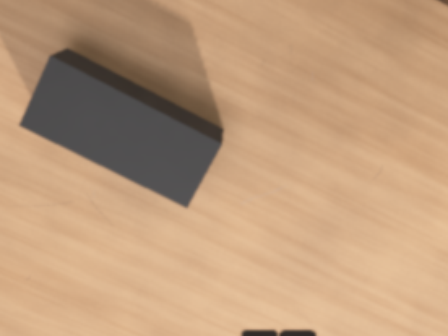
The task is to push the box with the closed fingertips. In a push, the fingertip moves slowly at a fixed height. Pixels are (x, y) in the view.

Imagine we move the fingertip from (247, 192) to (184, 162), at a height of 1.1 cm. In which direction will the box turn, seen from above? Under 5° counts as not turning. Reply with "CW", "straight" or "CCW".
straight
